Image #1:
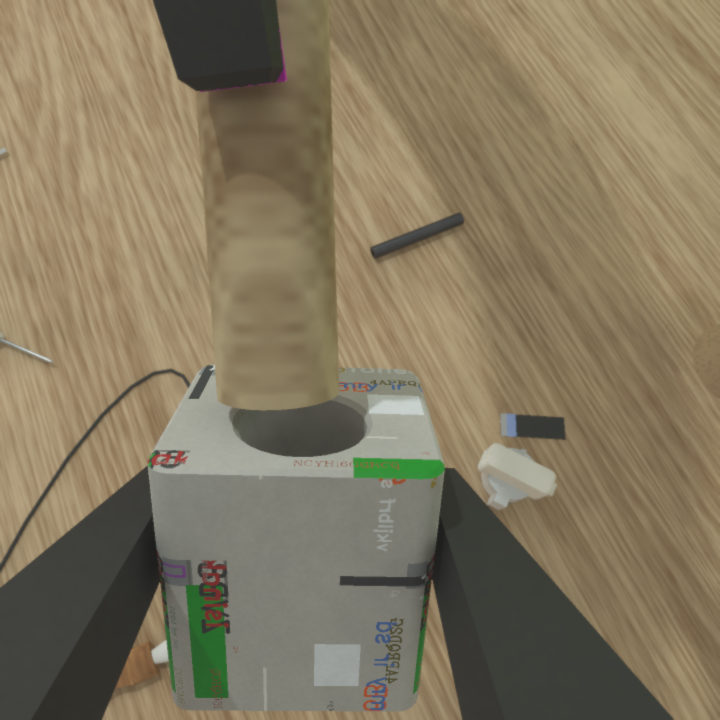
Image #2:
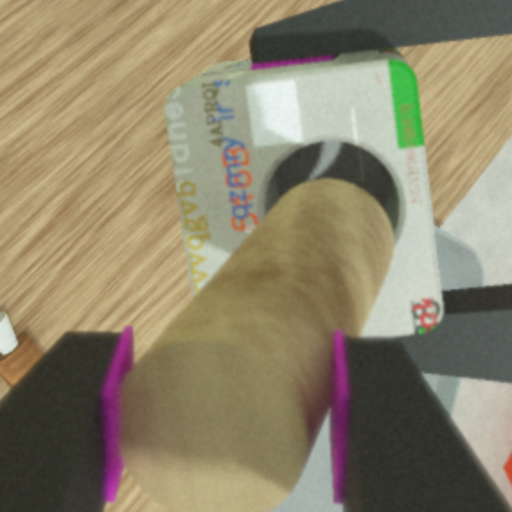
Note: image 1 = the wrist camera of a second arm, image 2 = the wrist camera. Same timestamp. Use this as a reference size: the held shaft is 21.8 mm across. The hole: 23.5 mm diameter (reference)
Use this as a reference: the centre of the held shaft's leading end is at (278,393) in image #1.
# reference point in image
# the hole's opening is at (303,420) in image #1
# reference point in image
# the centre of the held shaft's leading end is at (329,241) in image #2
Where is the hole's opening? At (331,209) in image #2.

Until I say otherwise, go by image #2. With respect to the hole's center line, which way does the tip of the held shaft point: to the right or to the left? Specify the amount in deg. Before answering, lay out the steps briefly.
Tip at (329,241)
50 mm back along its center line: (248,371)
If it were straight, that would be at (321,342)
The difference has a component of 74.3 px to the left
At about 8.27 px/mm, that's 74.3 / 8.27 = 9.0 mm
Its tail end leans asin(9.0 / 50) = 10° that way, so its tip points to the right
=> 10° right
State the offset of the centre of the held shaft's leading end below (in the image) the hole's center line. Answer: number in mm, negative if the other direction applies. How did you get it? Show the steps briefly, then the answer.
Tip at (329,241), hole at (331,209)
Gap along the axis ≈ 4.9 mm
Pushed straight in, it lands at (330,234)
Its miss has a component of 25.9 px toward the bottom of the picture
Scale that way ≈ 5.7 px/mm
Offset = 25.9 / 5.7 = 4.5 mm
=> 4.5
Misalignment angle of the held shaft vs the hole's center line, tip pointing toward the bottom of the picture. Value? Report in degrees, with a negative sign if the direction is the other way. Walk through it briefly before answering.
Tip at (329,241)
50 mm back along its center line: (248,371)
If it were straight, that would be at (321,342)
The difference has a component of 32.1 px toward the bottom of the picture
At about 7.91 px/mm, that's 32.1 / 7.91 = 4.1 mm
Its tail end leans asin(4.1 / 50) = 5° that way, so its tip points toward the top of the picture
=> -5
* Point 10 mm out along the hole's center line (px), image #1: (303,369)
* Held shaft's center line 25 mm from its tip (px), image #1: (272,252)
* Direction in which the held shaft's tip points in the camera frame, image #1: [0.02, 0.98, 0.20]
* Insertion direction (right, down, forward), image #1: [-0.05, 0.93, 0.38]
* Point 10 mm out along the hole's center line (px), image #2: (330,222)
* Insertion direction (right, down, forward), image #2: [0.00, -0.16, 0.99]
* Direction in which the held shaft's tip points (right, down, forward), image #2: [0.18, -0.24, 0.95]
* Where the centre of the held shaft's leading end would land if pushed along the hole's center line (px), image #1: (279,417)
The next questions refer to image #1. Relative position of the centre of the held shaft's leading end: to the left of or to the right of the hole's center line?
Left
